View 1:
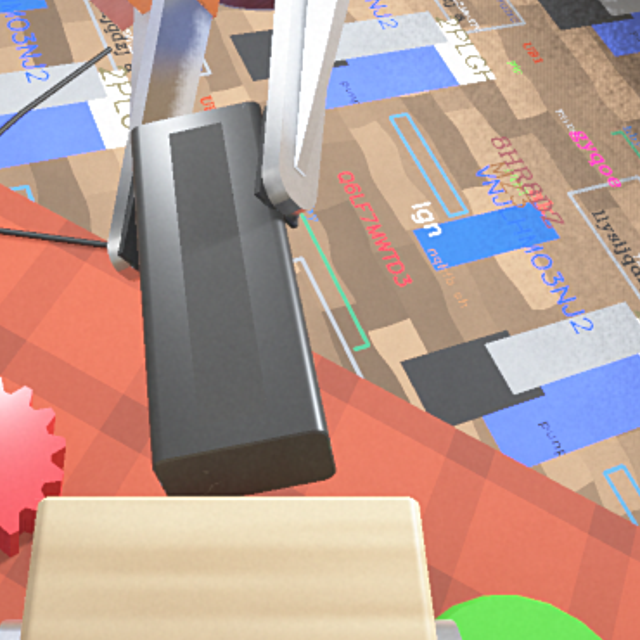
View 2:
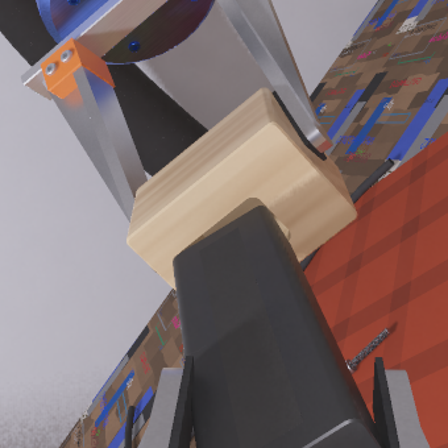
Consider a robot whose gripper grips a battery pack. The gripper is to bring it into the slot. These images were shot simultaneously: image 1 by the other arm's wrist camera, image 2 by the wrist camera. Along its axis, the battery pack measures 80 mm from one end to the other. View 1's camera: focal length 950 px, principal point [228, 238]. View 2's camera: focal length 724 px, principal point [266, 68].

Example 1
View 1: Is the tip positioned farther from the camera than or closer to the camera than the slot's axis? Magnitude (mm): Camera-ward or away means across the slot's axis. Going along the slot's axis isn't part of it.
Closer, 4 mm
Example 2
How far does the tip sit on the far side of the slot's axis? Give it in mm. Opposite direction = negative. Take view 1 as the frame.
-4
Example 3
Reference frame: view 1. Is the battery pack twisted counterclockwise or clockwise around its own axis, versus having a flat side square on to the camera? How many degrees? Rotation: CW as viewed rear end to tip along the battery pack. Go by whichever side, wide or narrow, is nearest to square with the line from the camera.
Clockwise, 6 degrees
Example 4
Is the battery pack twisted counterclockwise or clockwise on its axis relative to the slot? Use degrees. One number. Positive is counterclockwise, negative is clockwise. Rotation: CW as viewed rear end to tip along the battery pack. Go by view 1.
-11
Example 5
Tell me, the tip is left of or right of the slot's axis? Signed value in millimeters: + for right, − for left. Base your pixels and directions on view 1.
-2
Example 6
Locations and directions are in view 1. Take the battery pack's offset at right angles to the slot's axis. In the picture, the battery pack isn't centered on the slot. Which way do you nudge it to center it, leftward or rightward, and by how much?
Rightward, 2 mm
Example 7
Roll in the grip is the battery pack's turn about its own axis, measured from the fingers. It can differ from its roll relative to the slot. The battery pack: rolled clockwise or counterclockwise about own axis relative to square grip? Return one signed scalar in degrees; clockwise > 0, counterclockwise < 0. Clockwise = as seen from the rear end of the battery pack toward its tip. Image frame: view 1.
-29
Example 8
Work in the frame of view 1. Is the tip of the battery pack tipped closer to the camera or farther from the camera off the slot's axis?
Closer
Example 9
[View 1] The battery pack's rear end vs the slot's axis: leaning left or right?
Left
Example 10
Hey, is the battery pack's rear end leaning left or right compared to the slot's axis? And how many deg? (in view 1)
Left, 6 degrees
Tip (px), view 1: [246, 471]
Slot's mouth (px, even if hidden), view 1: [262, 553]
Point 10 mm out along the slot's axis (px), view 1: [260, 494]
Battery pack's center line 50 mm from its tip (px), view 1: [215, 244]
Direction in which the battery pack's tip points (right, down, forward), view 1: [0.11, 0.74, -0.66]
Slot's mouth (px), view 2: [234, 246]
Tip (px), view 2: [232, 255]
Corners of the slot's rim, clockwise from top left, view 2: [173, 257], [254, 193], [295, 236], [215, 298]
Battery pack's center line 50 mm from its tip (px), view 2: [269, 377]
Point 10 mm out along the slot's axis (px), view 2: [235, 266]
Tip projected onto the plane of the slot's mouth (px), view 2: [231, 232]
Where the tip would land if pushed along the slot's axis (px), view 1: [247, 544]
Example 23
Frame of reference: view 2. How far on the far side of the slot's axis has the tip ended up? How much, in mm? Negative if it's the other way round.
-5
